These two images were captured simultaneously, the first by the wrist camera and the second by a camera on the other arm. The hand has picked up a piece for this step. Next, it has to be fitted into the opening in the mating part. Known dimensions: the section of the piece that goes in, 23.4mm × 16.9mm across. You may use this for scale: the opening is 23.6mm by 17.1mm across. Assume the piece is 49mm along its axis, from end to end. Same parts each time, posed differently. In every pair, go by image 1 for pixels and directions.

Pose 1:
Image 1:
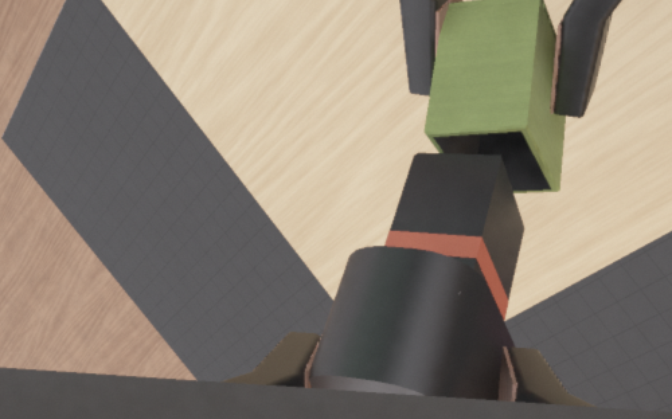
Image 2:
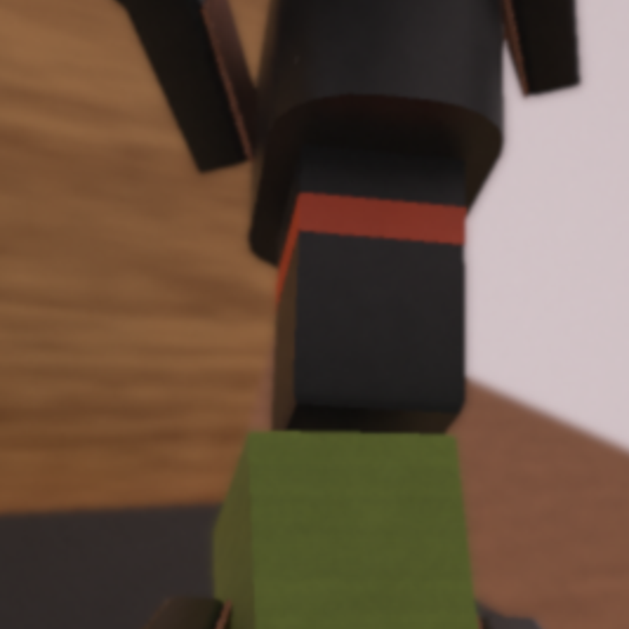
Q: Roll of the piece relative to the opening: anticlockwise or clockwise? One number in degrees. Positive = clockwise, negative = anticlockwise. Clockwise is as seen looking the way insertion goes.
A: 4
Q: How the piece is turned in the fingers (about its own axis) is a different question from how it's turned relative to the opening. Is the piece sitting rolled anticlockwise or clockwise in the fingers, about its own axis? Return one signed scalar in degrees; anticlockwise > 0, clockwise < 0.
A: 19
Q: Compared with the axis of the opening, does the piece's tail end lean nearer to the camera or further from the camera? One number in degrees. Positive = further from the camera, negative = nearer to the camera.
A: -7
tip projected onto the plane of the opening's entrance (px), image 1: (475, 165)
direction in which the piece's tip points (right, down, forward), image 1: [0.23, -0.84, 0.49]

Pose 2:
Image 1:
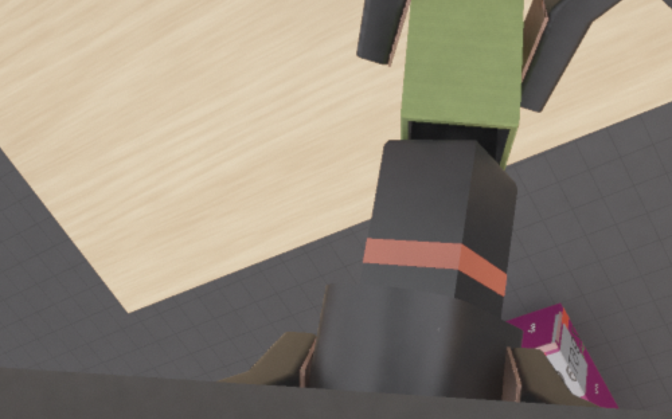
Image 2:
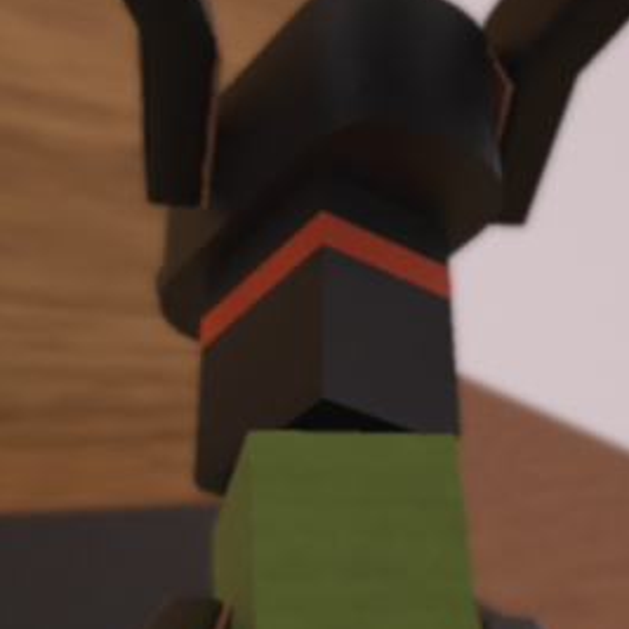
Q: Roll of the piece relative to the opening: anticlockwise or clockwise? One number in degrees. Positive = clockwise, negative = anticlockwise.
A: -24
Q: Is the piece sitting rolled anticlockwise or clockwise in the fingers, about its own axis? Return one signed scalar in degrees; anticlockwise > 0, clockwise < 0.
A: 25
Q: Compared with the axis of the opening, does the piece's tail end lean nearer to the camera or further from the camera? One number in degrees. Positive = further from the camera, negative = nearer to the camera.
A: 6
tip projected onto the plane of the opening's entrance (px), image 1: (455, 153)
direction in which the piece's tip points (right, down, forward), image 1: [0.14, -0.96, 0.22]

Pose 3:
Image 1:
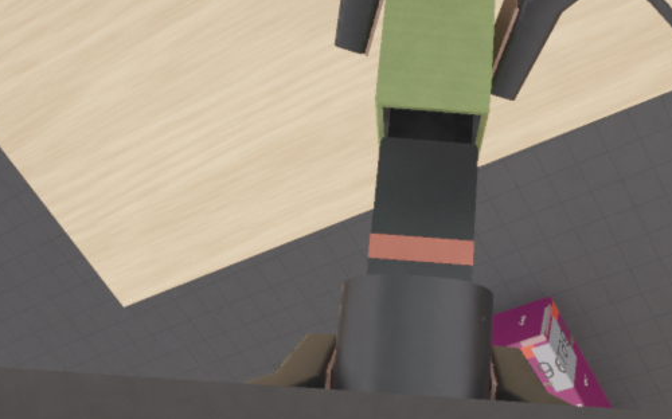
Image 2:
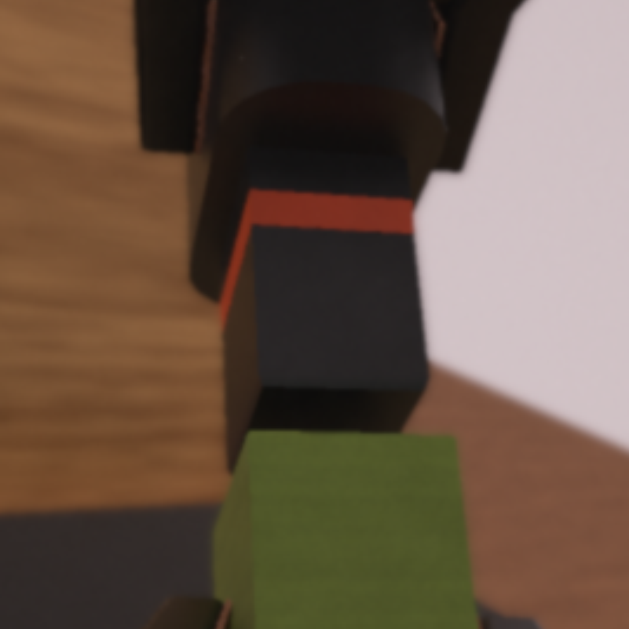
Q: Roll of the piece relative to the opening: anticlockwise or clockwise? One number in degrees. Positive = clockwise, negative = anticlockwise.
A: 0
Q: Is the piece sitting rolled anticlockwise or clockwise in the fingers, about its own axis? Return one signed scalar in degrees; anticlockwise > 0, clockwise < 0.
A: 0
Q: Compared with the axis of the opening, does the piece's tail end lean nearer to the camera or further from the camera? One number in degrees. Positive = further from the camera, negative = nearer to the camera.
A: 0
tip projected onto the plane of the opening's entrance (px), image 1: (429, 139)
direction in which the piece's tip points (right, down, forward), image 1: [0.06, -0.95, 0.32]

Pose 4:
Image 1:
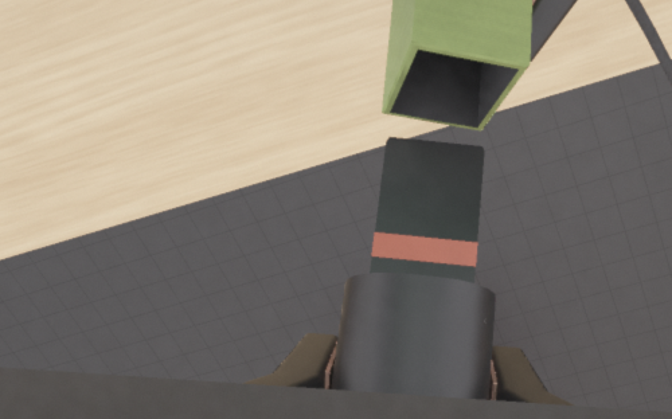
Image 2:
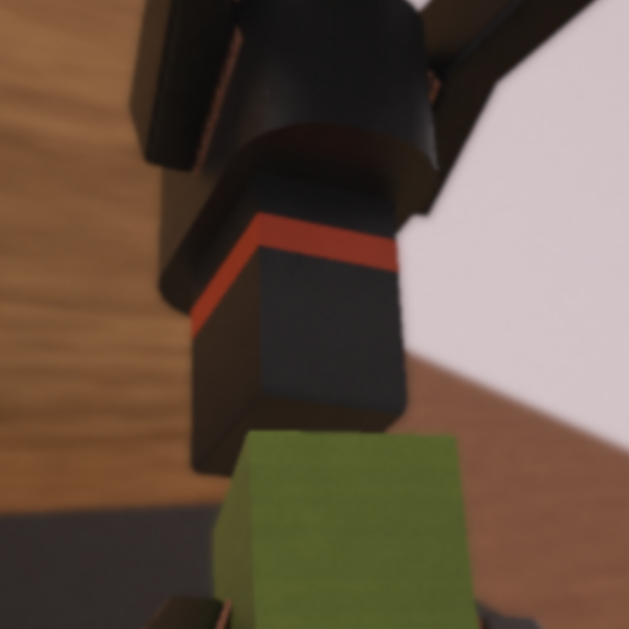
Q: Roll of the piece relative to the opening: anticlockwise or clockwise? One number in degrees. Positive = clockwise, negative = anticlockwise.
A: -12
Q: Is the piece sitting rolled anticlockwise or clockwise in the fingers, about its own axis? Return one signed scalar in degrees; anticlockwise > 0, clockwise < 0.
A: 0
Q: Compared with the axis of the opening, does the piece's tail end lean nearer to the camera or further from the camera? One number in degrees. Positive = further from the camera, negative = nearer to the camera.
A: 0
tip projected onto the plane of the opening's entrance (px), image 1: (436, 121)
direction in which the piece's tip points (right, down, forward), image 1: [0.08, -0.94, 0.32]

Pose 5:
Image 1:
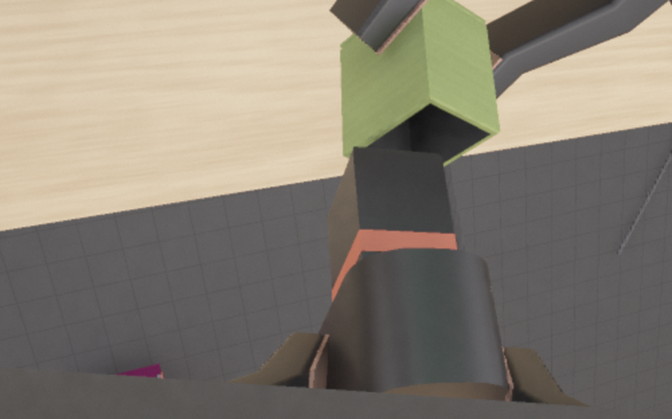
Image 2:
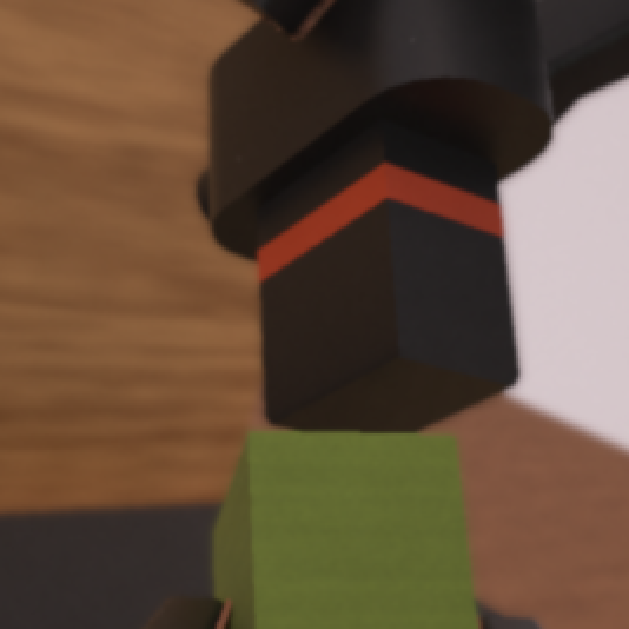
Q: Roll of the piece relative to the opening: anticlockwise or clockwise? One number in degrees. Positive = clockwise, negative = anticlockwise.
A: -26
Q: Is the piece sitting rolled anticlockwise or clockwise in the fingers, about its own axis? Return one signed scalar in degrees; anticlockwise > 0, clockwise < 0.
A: -15
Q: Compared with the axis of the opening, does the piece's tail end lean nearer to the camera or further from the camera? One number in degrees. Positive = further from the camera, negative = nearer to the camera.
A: -3
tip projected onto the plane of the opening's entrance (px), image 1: (379, 138)
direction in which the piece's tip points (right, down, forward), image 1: [-0.14, -0.86, 0.49]
